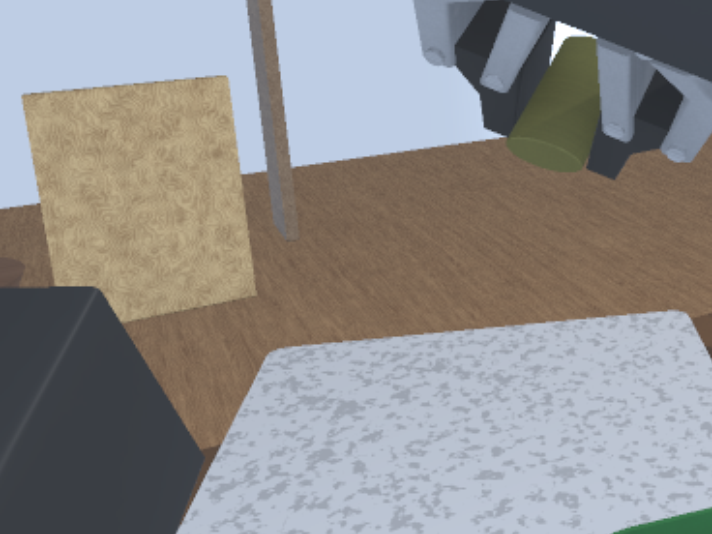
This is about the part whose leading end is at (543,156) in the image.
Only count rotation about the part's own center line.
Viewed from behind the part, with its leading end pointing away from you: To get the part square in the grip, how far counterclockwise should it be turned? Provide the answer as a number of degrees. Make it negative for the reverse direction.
9

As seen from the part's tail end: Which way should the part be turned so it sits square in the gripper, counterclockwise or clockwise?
counterclockwise

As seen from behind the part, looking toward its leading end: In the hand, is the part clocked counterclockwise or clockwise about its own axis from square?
clockwise

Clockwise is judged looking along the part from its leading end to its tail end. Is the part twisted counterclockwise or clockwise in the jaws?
counterclockwise

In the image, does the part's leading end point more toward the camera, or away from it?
toward
